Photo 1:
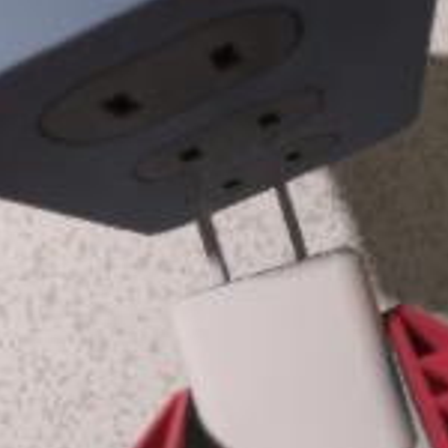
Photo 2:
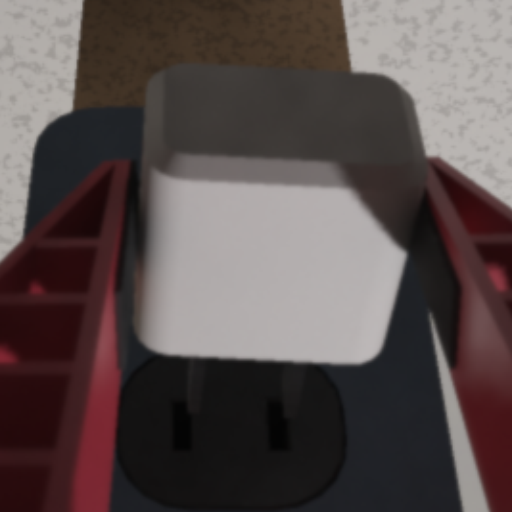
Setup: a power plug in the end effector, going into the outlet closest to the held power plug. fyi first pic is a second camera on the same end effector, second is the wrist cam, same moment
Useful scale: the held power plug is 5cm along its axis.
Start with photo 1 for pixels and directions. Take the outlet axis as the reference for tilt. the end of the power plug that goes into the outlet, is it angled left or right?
right
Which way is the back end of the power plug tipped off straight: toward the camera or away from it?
The back end is tipped away from the camera.
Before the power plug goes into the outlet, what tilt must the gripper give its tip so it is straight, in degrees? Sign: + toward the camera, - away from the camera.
-6°
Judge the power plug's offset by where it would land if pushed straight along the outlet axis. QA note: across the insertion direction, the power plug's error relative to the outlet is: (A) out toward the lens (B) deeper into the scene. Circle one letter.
B
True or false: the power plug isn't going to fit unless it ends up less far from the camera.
True
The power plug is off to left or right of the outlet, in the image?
Left
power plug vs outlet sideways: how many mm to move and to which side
1 mm, right
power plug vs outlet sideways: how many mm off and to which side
1 mm, left
